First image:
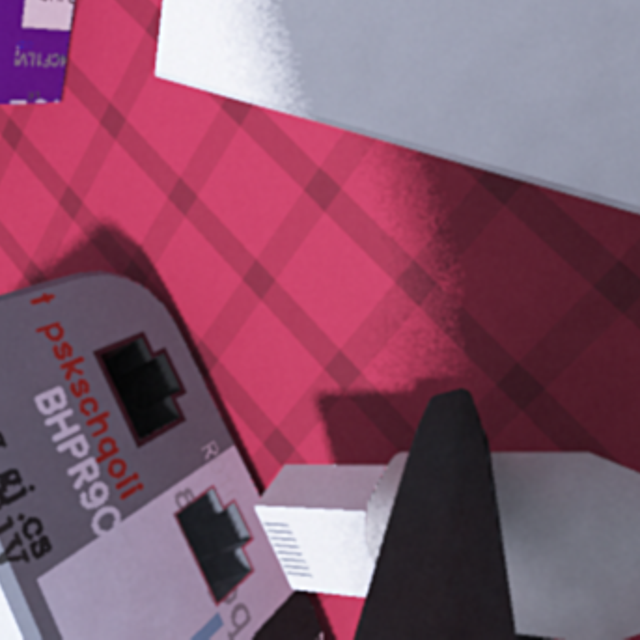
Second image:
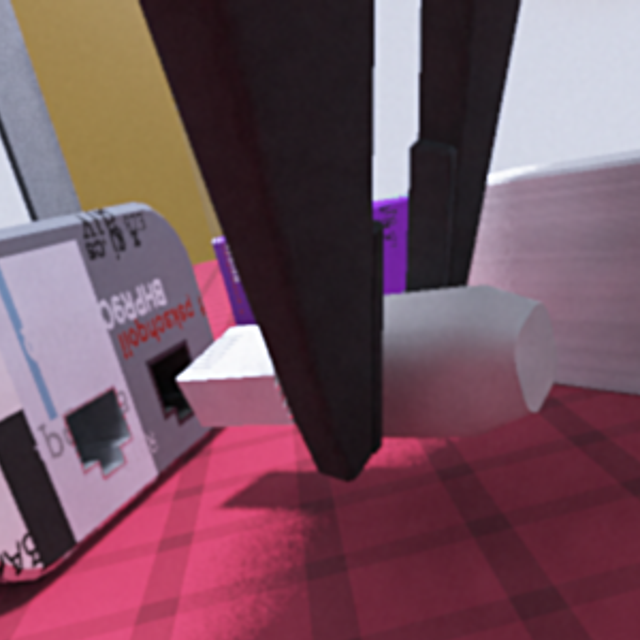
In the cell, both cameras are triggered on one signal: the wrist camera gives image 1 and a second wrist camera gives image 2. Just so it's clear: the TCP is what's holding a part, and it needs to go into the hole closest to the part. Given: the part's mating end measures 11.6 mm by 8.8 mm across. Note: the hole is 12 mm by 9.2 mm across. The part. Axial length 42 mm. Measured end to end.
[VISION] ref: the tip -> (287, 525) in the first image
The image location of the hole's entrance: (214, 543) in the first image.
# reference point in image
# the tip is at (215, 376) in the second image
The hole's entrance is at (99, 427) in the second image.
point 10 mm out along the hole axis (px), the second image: (169, 417)
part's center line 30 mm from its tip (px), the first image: (538, 541)
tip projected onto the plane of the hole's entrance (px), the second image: (89, 397)
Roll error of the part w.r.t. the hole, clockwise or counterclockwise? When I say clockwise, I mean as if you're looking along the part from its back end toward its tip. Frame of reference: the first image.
counterclockwise
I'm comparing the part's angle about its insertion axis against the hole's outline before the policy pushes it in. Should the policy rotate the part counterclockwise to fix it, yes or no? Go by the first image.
No.
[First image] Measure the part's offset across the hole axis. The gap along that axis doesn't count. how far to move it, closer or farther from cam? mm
farther, 3.9 mm
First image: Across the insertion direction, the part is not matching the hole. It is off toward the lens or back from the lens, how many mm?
Toward the lens, 3.9 mm.
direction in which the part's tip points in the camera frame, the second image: [-0.87, -0.03, 0.49]
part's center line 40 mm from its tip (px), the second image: (521, 358)
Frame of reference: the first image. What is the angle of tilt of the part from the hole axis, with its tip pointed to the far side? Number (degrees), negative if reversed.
-6
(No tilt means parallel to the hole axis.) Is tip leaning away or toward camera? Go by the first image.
toward
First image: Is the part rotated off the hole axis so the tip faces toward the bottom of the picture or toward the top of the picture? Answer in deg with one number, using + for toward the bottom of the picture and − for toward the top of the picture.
-17
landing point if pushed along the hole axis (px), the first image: (192, 558)
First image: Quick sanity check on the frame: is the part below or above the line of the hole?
Below
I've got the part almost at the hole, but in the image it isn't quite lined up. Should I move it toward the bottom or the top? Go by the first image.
top
